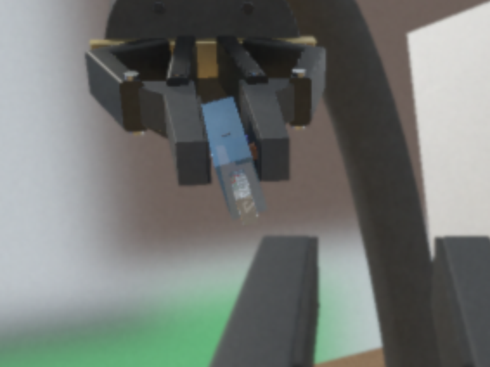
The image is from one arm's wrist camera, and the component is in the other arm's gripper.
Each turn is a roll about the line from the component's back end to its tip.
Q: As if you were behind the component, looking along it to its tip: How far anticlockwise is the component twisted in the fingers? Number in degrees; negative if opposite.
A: -15

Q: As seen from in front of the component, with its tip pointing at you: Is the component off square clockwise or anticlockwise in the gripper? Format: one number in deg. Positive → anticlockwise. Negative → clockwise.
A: 15

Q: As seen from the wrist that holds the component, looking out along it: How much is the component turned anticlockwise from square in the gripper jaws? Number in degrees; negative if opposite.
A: -15

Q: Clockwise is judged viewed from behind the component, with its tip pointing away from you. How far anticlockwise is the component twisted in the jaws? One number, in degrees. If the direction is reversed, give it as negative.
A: -15

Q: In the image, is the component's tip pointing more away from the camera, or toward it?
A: Toward
